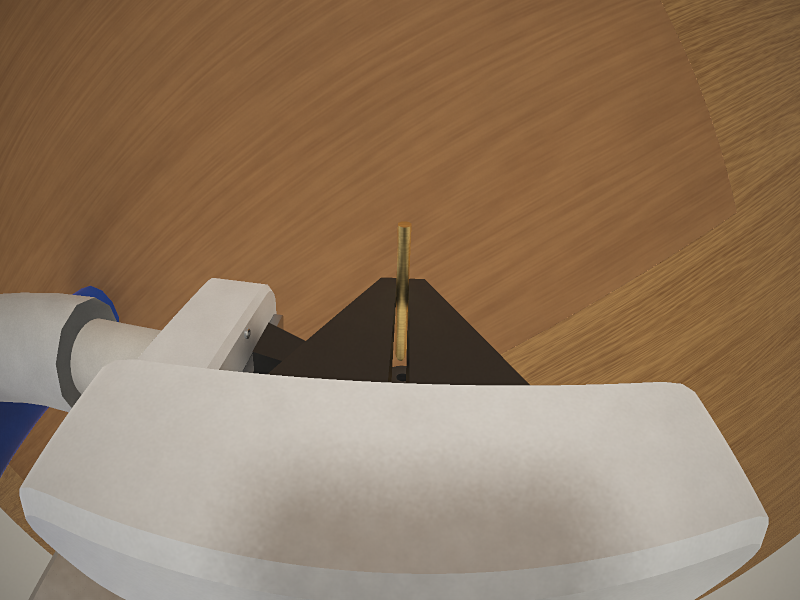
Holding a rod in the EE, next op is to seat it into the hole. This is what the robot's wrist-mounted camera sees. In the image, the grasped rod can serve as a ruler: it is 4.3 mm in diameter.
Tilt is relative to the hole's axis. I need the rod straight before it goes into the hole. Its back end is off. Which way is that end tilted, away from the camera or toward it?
Toward the camera.
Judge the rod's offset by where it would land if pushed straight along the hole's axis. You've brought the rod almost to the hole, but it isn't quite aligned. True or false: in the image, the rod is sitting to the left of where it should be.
True
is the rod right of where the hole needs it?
no
